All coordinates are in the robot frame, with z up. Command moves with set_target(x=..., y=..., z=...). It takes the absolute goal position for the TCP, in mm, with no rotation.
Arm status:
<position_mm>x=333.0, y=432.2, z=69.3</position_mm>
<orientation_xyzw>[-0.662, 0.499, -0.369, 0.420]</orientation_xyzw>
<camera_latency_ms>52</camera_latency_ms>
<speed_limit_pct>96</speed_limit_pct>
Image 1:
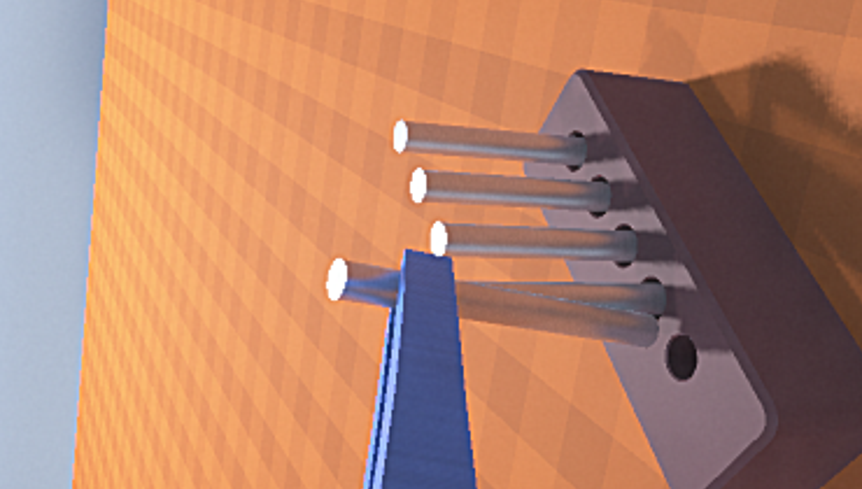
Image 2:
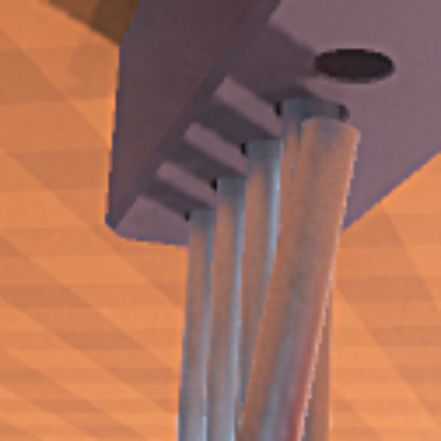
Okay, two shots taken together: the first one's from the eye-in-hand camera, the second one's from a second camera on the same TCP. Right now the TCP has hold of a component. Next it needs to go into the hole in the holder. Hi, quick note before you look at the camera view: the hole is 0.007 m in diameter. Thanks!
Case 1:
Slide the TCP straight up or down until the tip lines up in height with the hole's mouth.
set_target(x=333.0, y=432.2, z=65.2)
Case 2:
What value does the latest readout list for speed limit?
96%
